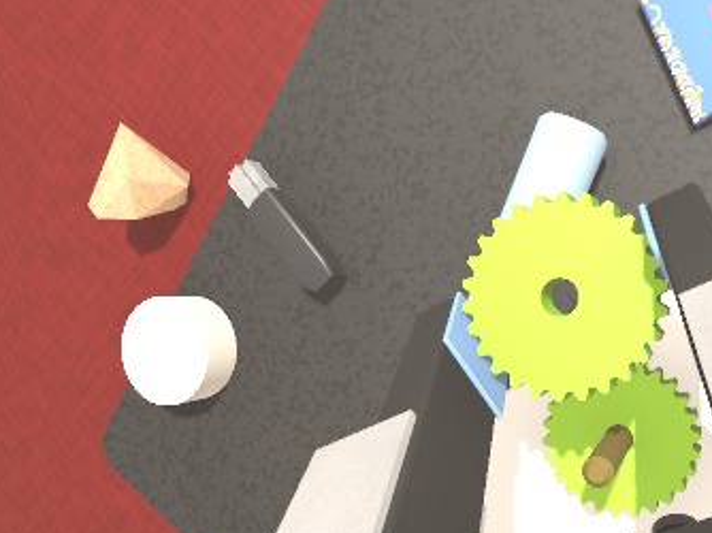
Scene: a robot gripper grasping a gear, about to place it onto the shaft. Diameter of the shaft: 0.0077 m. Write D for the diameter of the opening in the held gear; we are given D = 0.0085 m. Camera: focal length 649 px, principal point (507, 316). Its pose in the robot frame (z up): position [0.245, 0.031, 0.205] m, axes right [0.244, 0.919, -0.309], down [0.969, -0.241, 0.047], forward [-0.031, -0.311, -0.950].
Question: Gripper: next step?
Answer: Shift the gear 5.8 mm right and 41.5 mm toward the bottom of the picture. Then slide it straight on.
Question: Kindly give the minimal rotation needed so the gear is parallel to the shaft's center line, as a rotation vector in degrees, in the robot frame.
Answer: [0, 1, 0]
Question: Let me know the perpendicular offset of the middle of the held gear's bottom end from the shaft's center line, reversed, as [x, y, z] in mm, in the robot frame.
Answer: [41.6, -5.1, 0.0]
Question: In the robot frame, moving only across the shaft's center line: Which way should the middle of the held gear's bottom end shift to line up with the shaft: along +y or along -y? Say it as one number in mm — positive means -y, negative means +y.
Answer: 5.1
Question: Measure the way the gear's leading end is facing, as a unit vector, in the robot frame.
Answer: [0.01, 0.00, -1.00]
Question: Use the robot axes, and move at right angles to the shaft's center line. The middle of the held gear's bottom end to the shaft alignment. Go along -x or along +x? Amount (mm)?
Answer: +x, 41.6 mm
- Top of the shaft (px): (596, 473)
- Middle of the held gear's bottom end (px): (569, 297)
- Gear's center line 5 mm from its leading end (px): (564, 297)
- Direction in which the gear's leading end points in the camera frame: [0.32, -0.04, 0.95]
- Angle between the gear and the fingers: 31.0 degrees
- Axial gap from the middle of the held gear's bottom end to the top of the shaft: 3.5 mm
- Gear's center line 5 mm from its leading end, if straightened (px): (565, 297)
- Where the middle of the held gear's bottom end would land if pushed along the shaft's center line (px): (573, 296)
